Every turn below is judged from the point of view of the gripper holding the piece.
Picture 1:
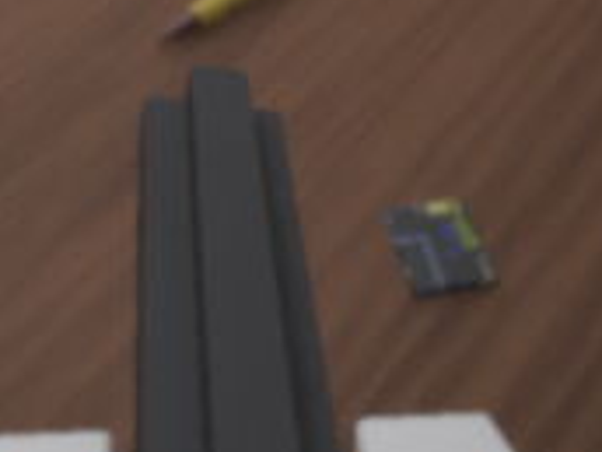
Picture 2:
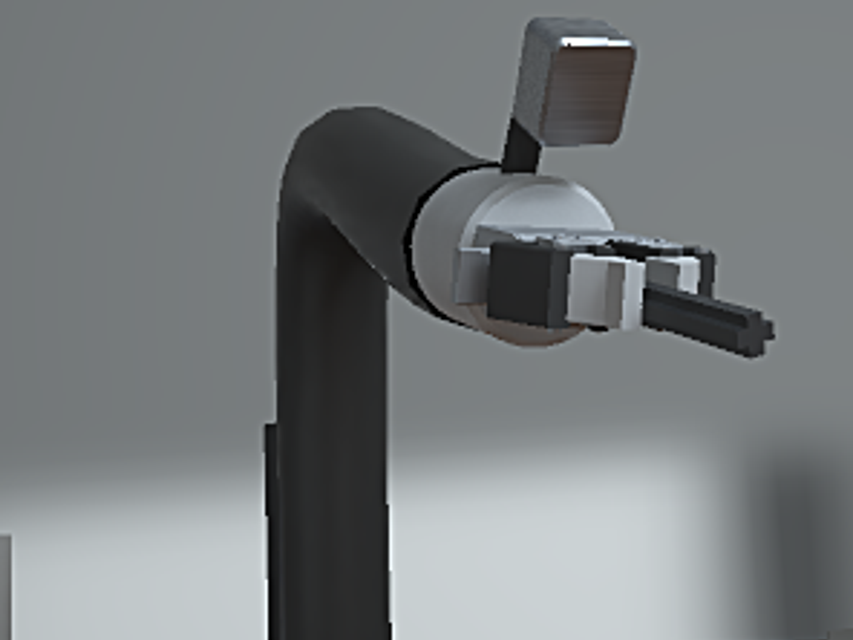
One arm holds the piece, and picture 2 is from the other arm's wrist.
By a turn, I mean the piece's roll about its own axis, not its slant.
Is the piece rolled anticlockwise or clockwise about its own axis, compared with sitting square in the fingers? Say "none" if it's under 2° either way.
clockwise
